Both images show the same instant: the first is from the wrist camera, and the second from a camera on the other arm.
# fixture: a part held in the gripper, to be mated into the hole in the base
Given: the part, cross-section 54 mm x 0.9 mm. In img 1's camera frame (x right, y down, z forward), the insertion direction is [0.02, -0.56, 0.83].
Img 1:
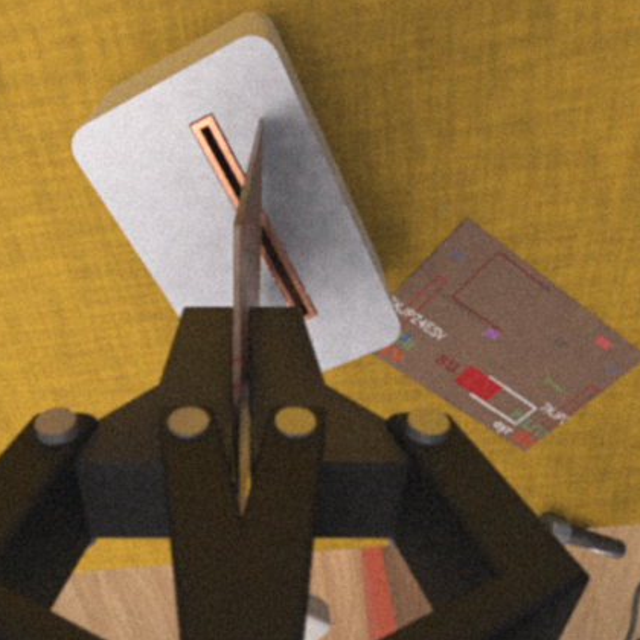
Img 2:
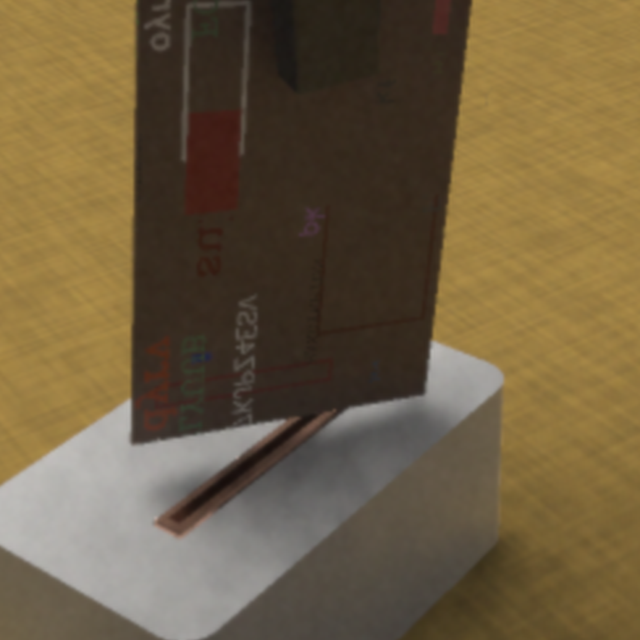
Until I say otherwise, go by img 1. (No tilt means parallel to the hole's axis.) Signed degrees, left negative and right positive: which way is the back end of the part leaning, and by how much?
-2°

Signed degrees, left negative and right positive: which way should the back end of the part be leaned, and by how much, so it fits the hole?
+2°

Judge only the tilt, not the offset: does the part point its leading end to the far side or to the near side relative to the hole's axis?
Far side

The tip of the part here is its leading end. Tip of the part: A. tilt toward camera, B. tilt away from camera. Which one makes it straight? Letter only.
A

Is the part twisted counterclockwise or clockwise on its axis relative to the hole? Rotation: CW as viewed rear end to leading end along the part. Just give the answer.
Clockwise

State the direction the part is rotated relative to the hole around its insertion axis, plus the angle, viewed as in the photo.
clockwise, 27°
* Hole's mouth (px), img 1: (258, 228)
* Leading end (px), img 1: (259, 235)
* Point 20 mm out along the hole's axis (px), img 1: (258, 266)
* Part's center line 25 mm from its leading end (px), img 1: (255, 270)
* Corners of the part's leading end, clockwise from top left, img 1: (259, 124), (263, 124), (259, 331), (255, 331)
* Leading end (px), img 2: (283, 418)
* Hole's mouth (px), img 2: (284, 435)
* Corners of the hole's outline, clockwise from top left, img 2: (167, 518), (376, 359), (387, 363), (179, 523)
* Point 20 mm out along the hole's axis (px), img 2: (278, 338)
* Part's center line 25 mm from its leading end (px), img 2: (292, 287)
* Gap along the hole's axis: 4 mm
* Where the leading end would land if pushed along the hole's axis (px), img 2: (284, 436)
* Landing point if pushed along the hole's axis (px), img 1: (259, 229)
